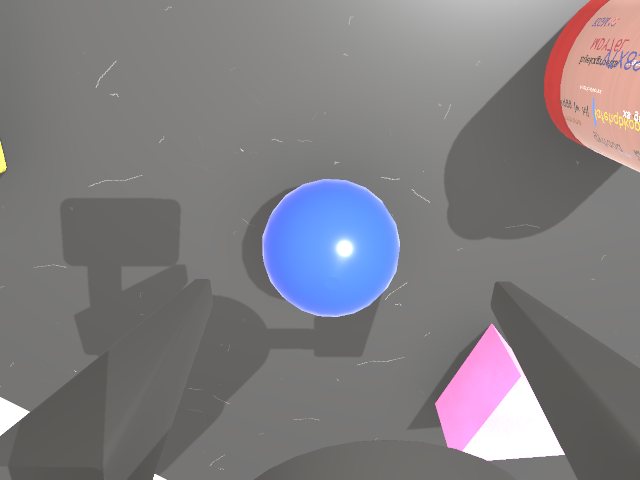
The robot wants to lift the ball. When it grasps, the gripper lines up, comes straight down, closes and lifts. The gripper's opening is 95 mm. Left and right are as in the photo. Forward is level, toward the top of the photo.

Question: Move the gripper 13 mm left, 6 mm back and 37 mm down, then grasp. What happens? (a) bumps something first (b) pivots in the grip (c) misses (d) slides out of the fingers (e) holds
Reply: e

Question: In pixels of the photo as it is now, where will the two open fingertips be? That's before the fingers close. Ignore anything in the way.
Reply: [201, 257] and [427, 258]

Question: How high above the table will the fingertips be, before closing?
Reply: 37 mm

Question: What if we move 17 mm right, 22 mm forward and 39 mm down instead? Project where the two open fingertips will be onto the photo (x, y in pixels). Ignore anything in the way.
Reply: [271, 192] and [511, 194]

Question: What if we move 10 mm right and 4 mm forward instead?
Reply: [240, 281] and [524, 284]

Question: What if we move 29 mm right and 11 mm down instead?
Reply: [300, 275] and [564, 277]

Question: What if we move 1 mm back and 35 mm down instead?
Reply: [231, 247] and [463, 249]
